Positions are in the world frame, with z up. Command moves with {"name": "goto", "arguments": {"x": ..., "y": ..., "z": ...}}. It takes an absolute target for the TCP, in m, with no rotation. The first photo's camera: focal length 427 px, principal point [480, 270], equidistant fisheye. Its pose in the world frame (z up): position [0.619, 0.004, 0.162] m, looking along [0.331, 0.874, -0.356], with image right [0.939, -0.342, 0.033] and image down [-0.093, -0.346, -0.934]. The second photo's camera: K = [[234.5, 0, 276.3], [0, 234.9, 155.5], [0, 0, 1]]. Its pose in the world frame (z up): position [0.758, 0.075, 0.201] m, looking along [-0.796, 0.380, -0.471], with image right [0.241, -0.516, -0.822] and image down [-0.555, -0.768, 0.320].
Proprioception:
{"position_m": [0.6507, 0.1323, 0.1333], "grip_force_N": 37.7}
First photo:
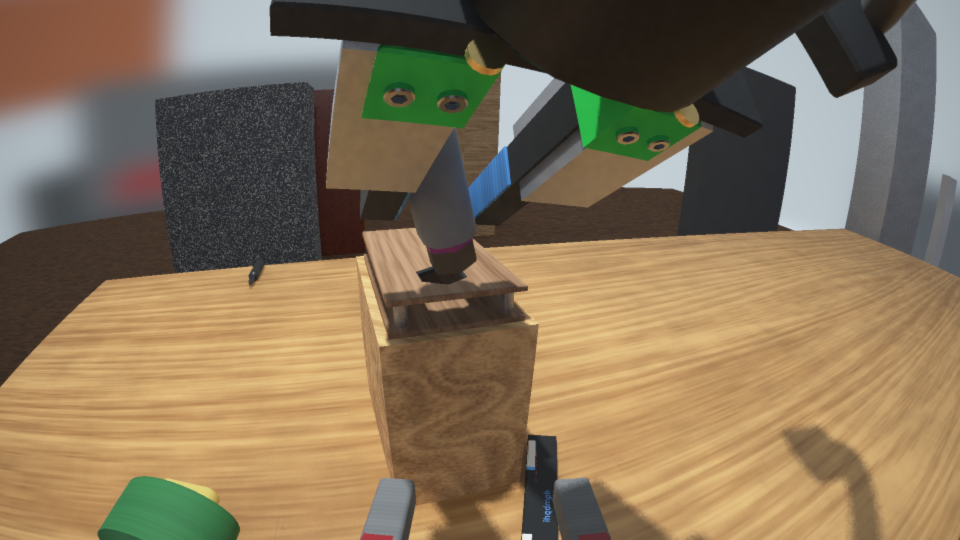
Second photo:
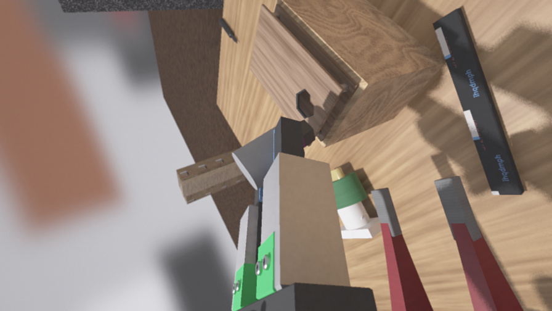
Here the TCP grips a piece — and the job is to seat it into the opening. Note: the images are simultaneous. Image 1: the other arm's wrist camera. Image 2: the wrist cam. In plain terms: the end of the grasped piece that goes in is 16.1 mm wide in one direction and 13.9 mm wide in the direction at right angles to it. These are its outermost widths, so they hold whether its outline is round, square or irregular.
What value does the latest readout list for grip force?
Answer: 37.7 N
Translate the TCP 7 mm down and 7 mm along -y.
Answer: {"name": "goto", "arguments": {"x": 0.6507, "y": 0.1253, "z": 0.1263}}
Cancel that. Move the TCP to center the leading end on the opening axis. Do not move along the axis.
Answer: {"name": "goto", "arguments": {"x": 0.6515, "y": 0.1510, "z": 0.1333}}
